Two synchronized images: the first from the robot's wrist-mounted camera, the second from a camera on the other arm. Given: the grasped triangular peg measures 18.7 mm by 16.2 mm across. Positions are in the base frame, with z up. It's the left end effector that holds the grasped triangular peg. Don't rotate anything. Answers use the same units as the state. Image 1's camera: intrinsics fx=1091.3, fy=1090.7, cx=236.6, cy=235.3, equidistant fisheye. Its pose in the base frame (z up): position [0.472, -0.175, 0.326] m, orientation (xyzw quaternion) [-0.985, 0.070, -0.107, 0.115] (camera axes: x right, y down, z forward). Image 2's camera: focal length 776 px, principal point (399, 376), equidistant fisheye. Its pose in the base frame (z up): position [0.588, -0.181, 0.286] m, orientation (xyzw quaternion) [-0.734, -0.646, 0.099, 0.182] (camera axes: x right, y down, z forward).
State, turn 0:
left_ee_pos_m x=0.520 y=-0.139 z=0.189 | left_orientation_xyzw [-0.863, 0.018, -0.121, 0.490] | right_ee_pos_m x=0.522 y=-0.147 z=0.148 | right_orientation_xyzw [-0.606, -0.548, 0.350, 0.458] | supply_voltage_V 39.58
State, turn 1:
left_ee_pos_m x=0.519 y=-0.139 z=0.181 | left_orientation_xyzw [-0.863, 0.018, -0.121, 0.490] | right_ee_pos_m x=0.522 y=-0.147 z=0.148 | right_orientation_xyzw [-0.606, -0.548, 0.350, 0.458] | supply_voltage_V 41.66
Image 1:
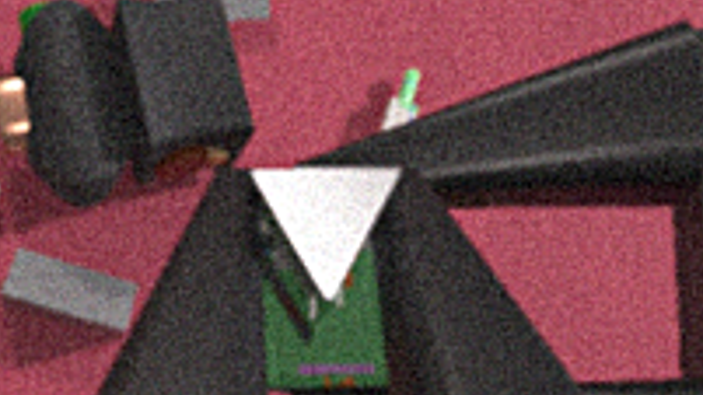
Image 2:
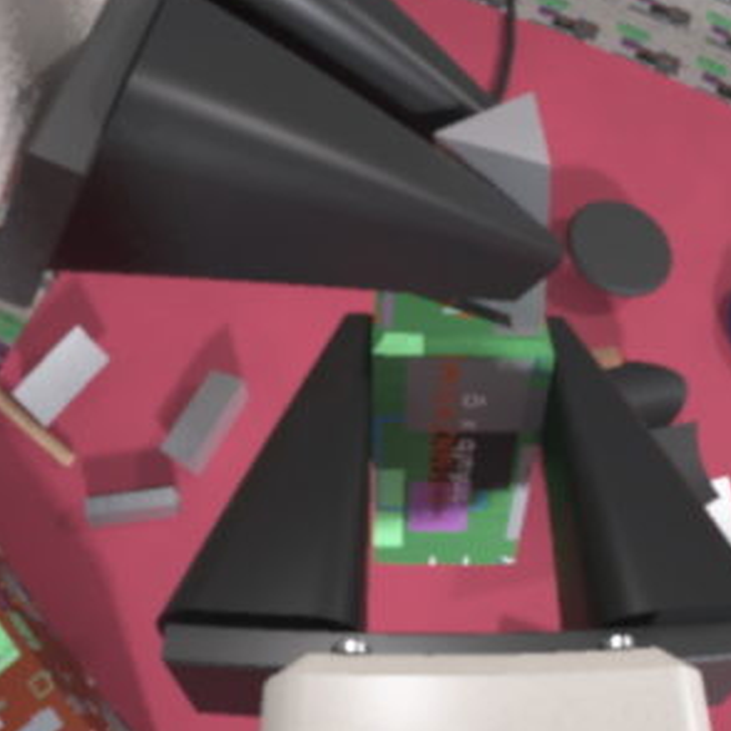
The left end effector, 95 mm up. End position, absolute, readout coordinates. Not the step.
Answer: x=0.519 y=-0.139 z=0.276
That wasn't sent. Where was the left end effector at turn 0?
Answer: x=0.520 y=-0.139 z=0.189
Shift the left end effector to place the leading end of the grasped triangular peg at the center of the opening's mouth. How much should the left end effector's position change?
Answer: x=-0.001 y=-0.006 z=-0.003
